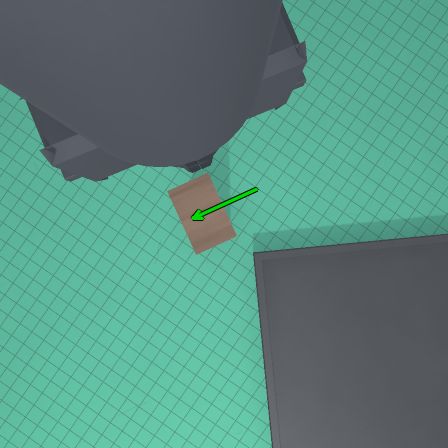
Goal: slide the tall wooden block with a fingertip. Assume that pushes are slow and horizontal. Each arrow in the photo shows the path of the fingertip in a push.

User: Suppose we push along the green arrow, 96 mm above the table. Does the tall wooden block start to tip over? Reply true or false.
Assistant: true
